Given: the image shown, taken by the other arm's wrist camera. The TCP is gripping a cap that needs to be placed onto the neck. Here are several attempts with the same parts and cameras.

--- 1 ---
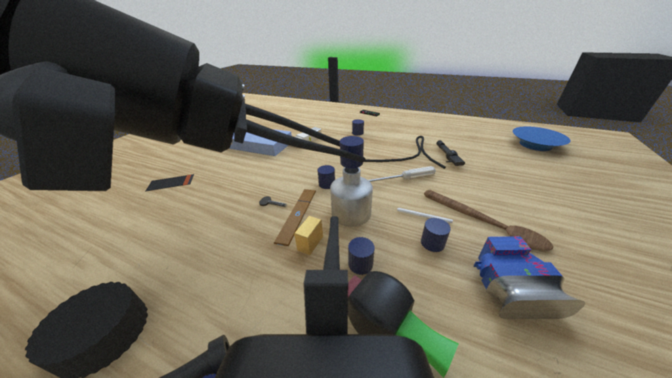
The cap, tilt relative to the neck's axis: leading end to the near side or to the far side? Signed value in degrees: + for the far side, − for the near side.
0
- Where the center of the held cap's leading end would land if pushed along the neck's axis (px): (351,169)

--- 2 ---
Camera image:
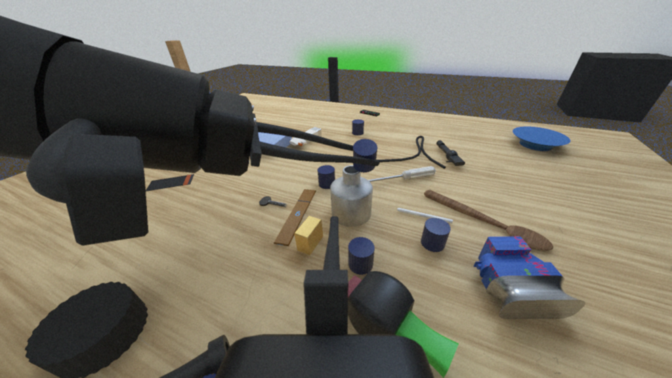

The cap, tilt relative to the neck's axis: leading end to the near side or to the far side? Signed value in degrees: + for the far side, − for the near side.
18
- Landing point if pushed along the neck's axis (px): (364,168)

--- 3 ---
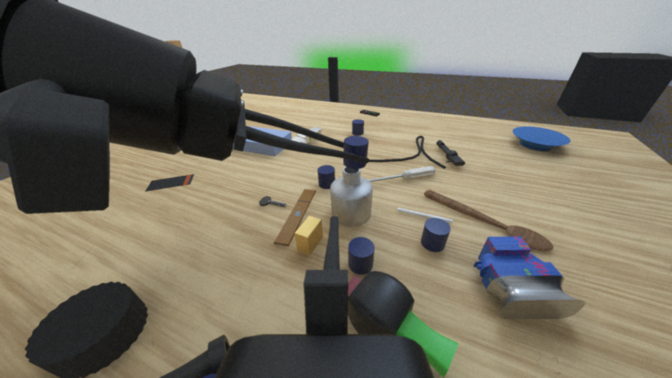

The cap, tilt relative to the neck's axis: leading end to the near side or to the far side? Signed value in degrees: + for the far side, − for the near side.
-1
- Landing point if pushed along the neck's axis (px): (354,172)

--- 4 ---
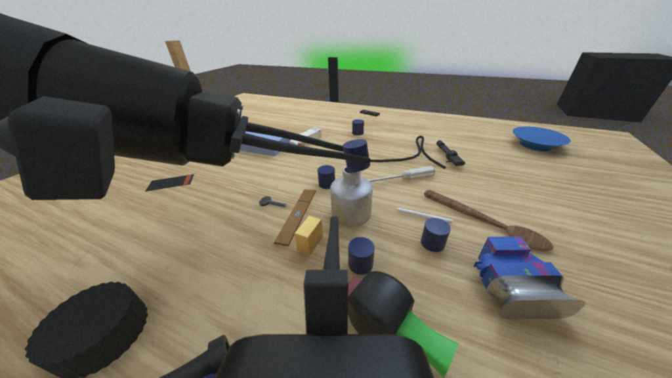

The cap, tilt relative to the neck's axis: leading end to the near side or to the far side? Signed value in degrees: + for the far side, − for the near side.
-6
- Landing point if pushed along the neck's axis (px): (358,173)

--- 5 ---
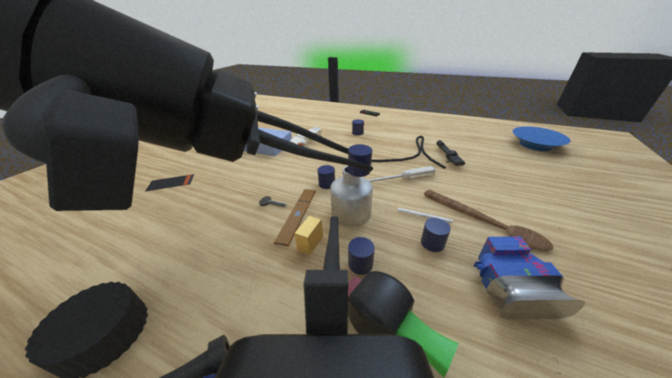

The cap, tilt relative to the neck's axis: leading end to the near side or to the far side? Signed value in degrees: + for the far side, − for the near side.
1
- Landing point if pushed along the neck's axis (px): (359,171)

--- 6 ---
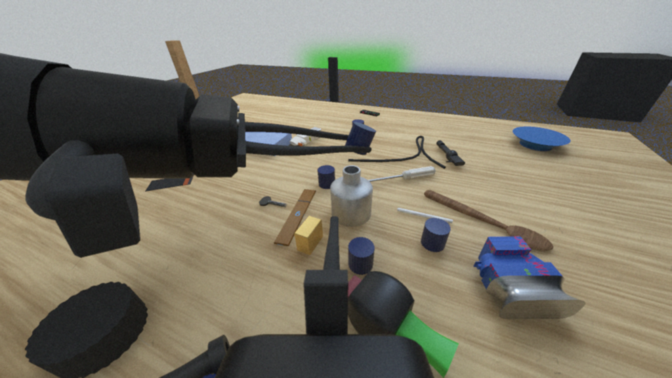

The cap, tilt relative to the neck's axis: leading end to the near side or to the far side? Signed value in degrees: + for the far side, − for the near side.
-10
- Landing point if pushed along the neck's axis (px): (355,168)

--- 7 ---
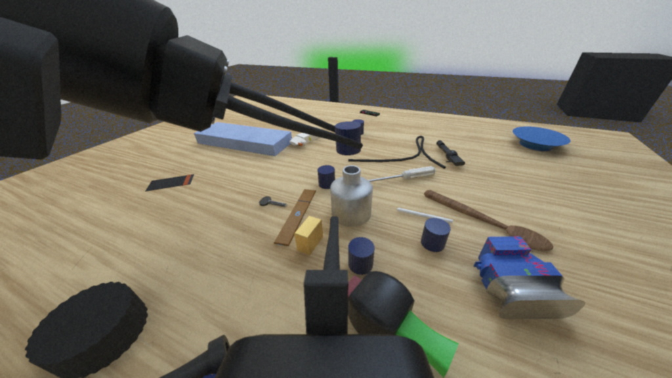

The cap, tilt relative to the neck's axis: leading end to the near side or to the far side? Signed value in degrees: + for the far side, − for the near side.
-3
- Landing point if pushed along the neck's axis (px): (348,174)

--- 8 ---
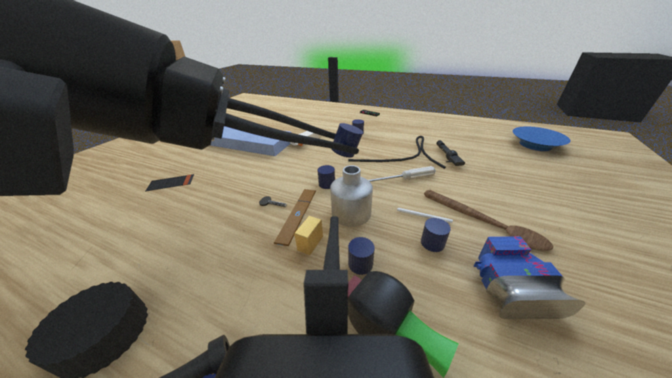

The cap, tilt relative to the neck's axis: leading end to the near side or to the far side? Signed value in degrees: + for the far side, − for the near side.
-6
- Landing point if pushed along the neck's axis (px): (342,173)
